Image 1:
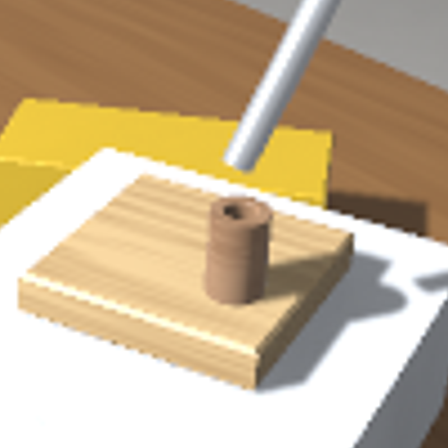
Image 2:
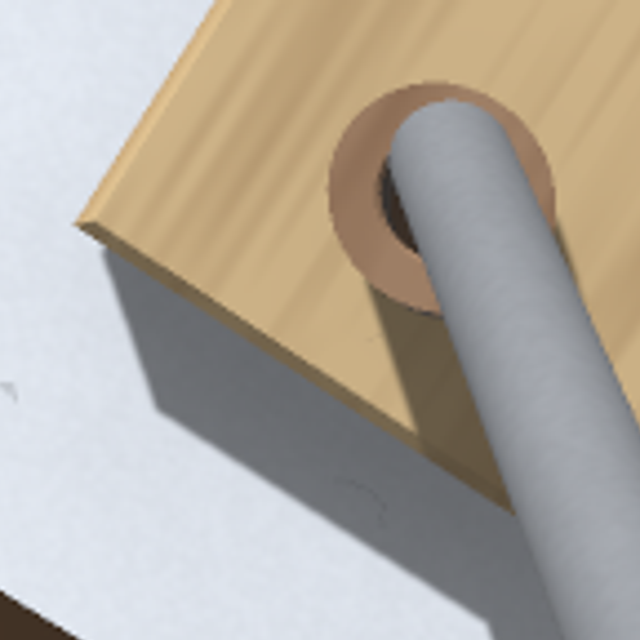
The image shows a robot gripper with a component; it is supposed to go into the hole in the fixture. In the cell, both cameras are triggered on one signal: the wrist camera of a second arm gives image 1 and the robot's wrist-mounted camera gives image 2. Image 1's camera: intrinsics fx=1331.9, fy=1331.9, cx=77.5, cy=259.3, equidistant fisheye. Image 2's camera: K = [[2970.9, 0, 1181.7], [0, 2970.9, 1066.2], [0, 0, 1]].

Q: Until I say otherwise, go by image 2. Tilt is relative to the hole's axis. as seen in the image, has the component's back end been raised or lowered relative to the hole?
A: it's been lowered.

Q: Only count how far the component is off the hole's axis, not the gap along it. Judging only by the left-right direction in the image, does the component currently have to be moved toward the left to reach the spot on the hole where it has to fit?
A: Yes

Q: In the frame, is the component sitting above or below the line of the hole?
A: Above

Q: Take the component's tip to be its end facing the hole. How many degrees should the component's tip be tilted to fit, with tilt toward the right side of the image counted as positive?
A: 9°

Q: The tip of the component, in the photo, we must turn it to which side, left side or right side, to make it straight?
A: right

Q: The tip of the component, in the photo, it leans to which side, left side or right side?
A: left
